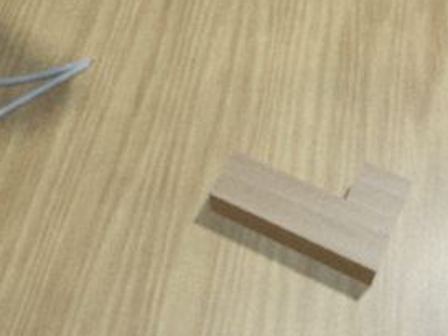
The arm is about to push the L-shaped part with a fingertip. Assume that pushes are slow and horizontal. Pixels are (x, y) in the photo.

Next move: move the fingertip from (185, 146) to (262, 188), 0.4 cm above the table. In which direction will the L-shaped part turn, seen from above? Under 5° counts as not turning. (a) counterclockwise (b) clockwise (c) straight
c
